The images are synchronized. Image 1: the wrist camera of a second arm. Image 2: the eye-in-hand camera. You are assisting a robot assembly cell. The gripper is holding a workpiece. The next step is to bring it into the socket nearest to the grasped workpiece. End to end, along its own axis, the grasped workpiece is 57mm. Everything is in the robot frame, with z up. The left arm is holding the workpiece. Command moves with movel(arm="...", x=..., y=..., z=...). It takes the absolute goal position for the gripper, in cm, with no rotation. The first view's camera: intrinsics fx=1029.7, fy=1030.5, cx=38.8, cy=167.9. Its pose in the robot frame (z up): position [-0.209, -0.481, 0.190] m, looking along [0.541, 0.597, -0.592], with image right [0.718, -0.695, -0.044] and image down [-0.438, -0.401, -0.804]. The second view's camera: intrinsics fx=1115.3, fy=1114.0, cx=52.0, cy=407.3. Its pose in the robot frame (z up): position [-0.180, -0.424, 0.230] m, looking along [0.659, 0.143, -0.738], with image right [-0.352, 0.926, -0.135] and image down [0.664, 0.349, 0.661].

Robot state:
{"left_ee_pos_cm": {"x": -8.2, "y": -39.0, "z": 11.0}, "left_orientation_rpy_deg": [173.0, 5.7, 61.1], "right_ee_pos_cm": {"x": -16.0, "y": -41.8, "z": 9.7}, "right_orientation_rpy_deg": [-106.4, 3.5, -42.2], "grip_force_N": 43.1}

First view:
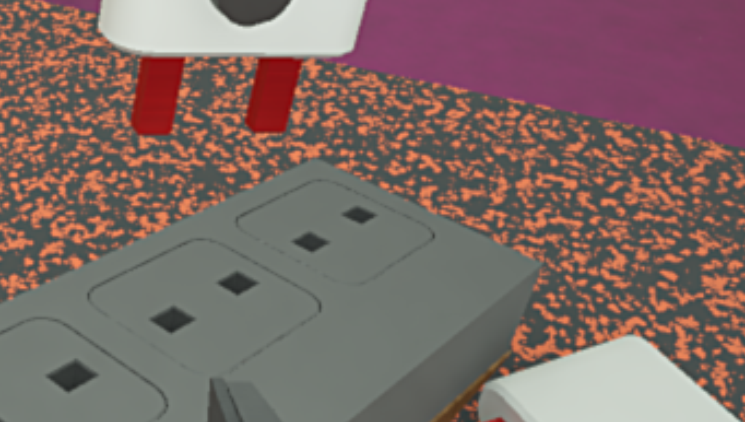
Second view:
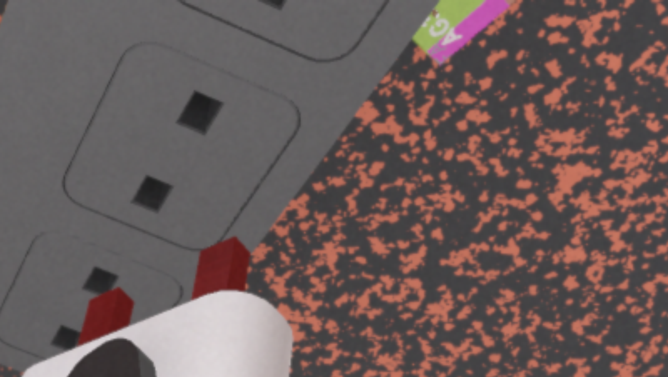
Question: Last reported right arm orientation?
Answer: [-106.4, 3.5, -42.2]
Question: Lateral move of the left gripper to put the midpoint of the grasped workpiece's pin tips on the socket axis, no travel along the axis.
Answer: movel(arm="left", x=-6.9, y=-38.9, z=10.7)
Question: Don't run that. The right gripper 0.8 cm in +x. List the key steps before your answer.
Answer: Now at {"x": -16.0, "y": -41.8, "z": 9.7}
Move by {"x": 0.8, "y": 0.0, "z": 0.0}
x: -16.0 + 0.8 = -15.2
y: -41.8 + 0.0 = -41.8
z: 9.7 + 0.0 = 9.7
Final answer: movel(arm="right", x=-15.2, y=-41.8, z=9.7)
